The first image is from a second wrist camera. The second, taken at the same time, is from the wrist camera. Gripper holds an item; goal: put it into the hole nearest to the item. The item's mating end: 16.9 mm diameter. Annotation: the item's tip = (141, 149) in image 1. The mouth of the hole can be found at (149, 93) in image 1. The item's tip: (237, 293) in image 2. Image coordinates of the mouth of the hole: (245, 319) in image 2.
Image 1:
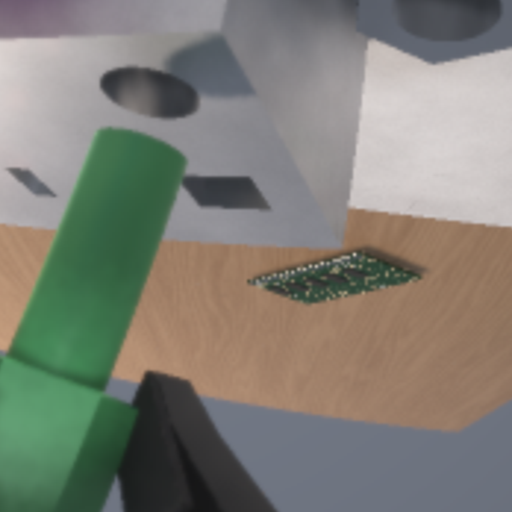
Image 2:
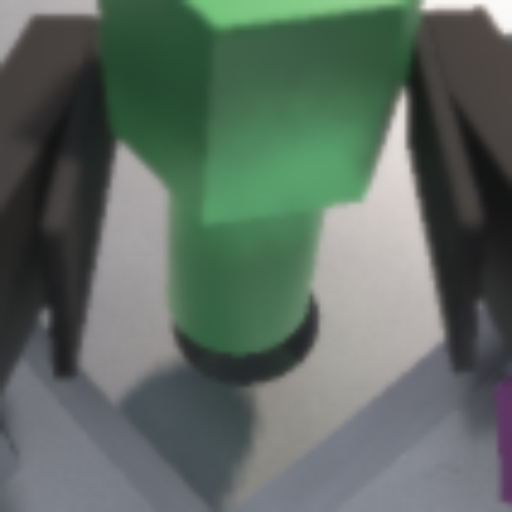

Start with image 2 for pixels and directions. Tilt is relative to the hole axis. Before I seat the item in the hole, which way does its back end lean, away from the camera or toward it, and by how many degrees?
Away from the camera, by 6 degrees.
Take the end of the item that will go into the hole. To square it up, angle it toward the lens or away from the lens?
Away from the lens
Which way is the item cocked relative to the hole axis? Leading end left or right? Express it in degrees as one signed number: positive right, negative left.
-4
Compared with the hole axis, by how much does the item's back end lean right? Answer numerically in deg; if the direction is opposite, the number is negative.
+4
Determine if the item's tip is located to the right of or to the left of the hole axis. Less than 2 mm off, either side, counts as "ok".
ok
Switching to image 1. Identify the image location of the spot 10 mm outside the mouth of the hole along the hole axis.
(136, 143)
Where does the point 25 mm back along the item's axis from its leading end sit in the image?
(90, 284)
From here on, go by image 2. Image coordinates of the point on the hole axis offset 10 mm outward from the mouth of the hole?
(244, 292)
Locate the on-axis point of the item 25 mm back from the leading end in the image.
(248, 190)
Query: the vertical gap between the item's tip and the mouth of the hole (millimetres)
11.0
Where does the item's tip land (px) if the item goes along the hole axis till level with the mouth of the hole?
(238, 322)
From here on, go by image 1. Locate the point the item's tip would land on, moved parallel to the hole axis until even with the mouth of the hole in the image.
(155, 94)
